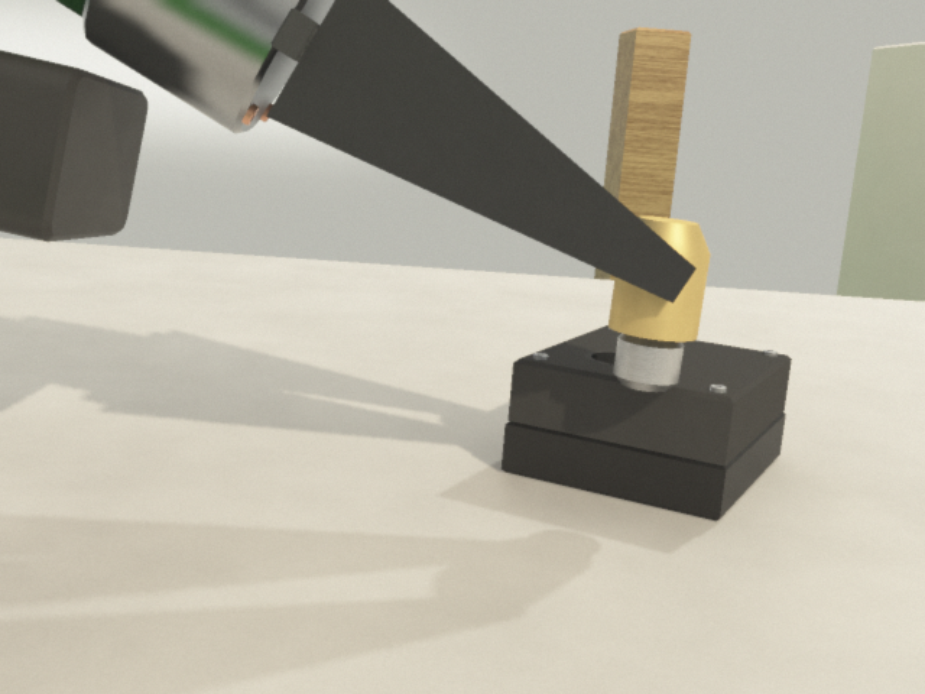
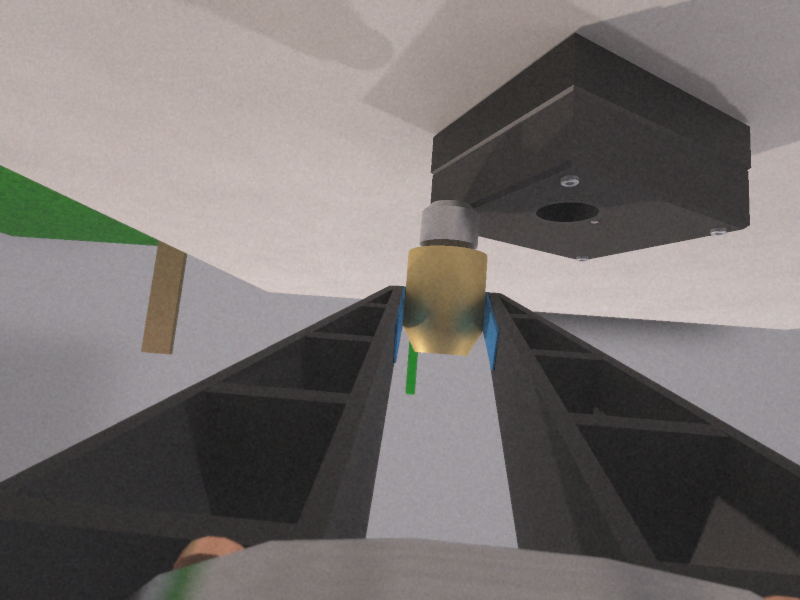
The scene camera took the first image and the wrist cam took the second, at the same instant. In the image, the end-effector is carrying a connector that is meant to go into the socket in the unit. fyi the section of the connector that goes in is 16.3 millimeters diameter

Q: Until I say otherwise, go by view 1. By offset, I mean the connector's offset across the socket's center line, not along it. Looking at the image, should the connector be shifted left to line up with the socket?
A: Yes
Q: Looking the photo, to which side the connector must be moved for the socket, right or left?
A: Left
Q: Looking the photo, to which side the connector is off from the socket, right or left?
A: Right
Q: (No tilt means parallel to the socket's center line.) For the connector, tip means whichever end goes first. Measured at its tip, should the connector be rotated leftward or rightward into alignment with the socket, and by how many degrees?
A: Rightward, 2°
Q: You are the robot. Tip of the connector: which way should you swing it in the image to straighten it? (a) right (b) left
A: a
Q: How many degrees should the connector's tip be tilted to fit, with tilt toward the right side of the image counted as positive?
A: 2°
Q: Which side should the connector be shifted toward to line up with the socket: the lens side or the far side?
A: the far side
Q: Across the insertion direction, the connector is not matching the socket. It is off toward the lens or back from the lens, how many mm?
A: Toward the lens, 31.8 mm.
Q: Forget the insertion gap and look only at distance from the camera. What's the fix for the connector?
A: Move it away from the camera.
